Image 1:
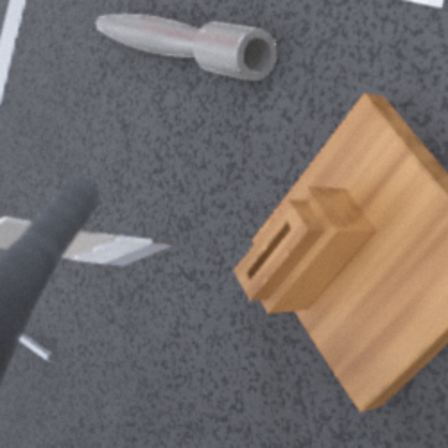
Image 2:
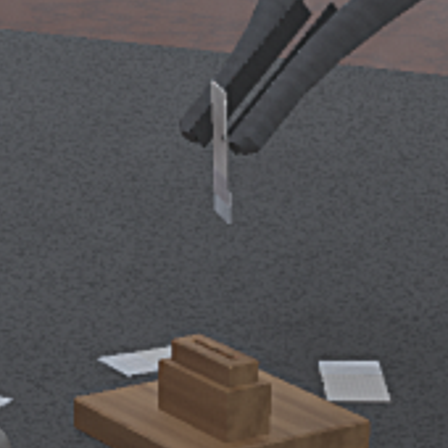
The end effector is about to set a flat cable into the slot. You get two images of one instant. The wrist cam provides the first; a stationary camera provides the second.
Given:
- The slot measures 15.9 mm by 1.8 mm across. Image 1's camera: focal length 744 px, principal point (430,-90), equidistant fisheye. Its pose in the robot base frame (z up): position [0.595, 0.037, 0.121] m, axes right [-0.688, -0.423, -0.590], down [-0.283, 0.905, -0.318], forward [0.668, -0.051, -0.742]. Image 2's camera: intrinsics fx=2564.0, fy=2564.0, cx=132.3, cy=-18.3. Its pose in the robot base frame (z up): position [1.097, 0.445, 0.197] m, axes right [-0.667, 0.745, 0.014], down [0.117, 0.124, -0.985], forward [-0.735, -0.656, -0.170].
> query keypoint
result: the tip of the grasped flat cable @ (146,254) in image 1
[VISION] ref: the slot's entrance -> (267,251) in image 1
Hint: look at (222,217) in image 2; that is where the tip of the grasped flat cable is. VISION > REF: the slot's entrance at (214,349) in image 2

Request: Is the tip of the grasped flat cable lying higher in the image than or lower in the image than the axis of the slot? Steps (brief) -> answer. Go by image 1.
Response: Tip at (146,254), slot at (267,251)
Gap along the axis ≈ 28.9 mm
Pushed straight in, it lands at (276,256)
Its miss has a component of 5.4 px down in the image
Scale that way ≈ 5.15 px/mm
Offset = 5.4 / 5.15 = 1.0 mm
Answer: lower
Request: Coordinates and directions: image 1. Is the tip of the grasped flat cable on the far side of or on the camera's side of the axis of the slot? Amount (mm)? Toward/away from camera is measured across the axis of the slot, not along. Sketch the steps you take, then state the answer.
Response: Image 1: tip at (146,254), slot at (267,251)
Image 2: tip at (222,217), slot at (214,349)
Let g be the gap along the axis, d the offset away from image 1's camera, and s the offset downward in image 1
s ≈ 1.0 mm
In image 1 it looks 19.9 mm out along the axis: 0.75 g + 0.66 d = 19.9
In image 2 it looks 28.3 mm out along the axis: 0.95 g - 0.31 d - 0.02 s = 28.3
Solving: g = 28.9 mm, d = -2.7 mm
Answer: camera's side, 2.7 mm
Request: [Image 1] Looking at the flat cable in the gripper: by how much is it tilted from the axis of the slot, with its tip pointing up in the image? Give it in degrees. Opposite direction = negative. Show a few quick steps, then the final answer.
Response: Tip at (146,254)
20 mm back along its center line: (37,239)
If it were straight, that would be at (35,247)
The difference has a component of 7.9 px up in the image
At about 6.63 px/mm, that's 7.9 / 6.63 = 1.2 mm
Its back end leans asin(1.2 / 20) = 3° that way, so its tip points down in the image
Answer: -3
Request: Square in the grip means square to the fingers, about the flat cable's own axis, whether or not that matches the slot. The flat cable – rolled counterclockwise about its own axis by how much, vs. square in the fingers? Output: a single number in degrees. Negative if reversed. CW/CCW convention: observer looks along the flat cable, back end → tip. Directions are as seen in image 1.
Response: -24
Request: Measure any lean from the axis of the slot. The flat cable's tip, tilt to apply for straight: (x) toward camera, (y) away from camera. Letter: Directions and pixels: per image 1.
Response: x
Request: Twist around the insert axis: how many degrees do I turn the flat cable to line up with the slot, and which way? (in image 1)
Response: 24°, counterclockwise
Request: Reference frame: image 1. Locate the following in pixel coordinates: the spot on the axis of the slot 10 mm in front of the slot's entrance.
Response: (226,251)
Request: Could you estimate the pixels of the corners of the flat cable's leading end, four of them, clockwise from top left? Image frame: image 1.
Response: (122,262), (171,242), (172,245), (123,265)
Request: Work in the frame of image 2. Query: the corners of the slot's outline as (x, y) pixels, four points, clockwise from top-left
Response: (190,340), (197,338), (239,358), (232,359)
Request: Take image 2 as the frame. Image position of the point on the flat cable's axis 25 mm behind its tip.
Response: (218,103)
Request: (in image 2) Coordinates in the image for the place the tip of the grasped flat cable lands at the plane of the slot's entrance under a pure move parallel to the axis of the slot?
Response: (220,345)
